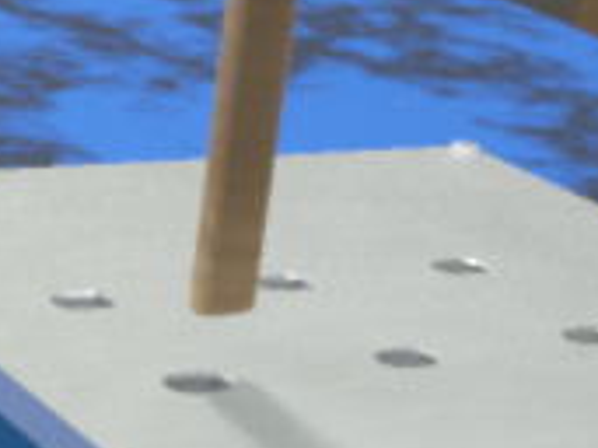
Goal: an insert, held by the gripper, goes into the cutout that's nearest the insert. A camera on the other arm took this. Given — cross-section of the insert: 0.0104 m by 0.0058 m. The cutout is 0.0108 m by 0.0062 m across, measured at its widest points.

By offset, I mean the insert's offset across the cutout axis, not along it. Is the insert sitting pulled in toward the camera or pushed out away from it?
Pushed out away from the camera, 4 mm.
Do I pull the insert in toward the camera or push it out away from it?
Pull it in toward the camera, 4 mm.
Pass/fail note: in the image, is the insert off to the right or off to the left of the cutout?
Off to the right
